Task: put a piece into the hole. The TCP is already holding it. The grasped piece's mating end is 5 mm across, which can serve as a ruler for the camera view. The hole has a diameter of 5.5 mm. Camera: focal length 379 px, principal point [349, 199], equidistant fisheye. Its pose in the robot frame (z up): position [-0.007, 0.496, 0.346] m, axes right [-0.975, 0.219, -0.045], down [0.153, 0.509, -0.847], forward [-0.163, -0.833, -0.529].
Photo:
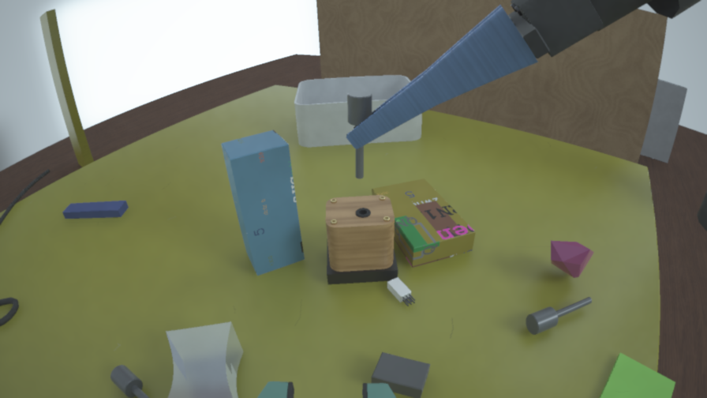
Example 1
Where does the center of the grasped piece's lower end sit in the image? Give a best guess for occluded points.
[359, 177]
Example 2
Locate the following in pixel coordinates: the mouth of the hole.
[363, 211]
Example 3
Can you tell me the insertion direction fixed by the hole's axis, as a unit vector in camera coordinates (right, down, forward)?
[0.04, 0.85, 0.53]
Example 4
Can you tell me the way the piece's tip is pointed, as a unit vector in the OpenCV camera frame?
[0.01, 0.84, 0.54]
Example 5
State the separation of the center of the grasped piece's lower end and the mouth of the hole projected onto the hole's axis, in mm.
27 mm
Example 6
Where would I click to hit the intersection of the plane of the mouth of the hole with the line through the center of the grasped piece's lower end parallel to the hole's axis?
[360, 213]
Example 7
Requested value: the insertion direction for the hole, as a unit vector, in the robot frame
[0.00, 0.00, -1.00]
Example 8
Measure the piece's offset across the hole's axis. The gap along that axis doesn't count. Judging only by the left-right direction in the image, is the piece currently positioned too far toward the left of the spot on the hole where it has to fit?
Yes
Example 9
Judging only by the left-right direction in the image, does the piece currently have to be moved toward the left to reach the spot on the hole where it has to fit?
No
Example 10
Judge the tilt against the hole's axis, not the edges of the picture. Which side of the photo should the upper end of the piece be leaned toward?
The left.
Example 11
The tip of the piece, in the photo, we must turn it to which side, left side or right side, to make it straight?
right
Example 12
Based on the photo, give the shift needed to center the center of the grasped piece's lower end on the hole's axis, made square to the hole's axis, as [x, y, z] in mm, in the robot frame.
[-1.8, -1.3, 0.0]
